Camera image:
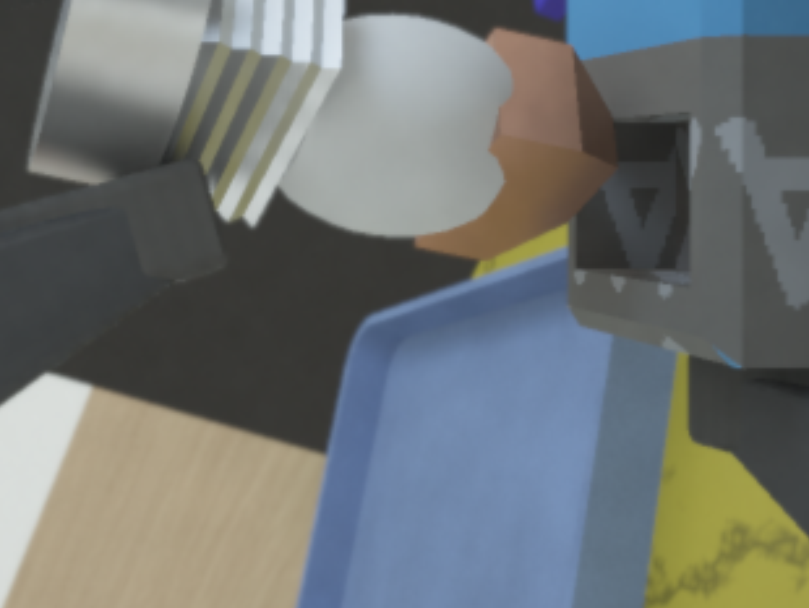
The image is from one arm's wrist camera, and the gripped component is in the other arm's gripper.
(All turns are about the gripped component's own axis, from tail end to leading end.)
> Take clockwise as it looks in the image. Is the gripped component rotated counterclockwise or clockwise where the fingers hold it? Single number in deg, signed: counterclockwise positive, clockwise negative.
+24
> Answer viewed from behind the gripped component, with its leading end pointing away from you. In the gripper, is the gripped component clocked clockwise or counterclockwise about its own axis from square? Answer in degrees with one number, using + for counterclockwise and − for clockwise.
+24
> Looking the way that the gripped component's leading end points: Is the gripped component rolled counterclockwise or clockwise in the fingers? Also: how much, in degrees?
Counterclockwise, 24°
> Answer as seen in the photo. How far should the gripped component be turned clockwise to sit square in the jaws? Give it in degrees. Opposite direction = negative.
+24
